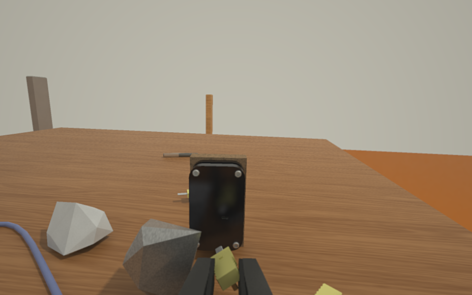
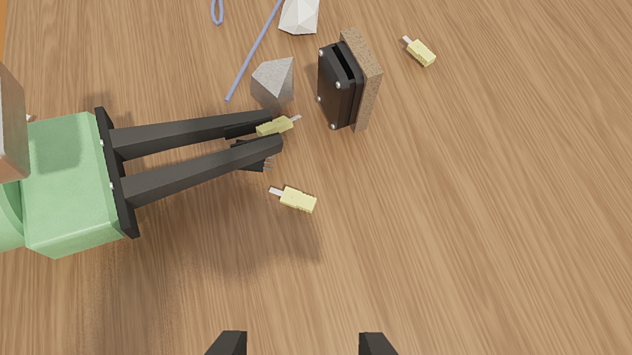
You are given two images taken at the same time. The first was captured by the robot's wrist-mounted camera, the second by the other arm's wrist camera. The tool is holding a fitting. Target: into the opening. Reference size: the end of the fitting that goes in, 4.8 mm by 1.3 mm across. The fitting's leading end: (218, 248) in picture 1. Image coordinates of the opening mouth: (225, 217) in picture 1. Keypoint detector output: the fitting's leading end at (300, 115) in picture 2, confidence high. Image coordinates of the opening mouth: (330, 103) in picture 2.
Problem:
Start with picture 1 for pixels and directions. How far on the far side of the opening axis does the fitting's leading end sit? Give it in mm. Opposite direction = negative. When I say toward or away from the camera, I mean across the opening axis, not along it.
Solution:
8.8
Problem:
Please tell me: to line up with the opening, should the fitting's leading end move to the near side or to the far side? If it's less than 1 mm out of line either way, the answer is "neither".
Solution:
Near side
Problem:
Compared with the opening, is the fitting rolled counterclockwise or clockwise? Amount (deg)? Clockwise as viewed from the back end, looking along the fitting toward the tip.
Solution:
Can't tell exactly from this view: probably between 3.0° counterclockwise and 44.0° counterclockwise. I'd look again from closer, or from another side.
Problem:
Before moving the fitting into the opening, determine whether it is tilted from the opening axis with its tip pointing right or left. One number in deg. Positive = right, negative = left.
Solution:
-10.5
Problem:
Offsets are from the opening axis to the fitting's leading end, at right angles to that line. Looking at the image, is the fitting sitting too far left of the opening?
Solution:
Yes
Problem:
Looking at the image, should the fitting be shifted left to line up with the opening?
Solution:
No
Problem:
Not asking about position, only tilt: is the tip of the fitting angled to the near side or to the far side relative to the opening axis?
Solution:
Far side
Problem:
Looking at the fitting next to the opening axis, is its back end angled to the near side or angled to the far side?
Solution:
Near side
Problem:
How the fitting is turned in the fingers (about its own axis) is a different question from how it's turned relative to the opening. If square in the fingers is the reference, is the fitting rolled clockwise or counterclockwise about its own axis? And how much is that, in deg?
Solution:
Can't tell exactly from this view: somewhere between 23.0° counterclockwise and 63.0° counterclockwise. I'd look again from closer, or from another side.
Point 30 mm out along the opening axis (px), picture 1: (224, 239)
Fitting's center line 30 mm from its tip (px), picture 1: (226, 270)
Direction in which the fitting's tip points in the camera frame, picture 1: [-0.22, -0.01, 0.98]
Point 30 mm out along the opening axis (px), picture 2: (297, 115)
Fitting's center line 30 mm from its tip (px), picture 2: (269, 129)
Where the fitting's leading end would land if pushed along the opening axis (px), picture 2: (328, 105)
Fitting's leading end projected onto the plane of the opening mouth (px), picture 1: (220, 228)
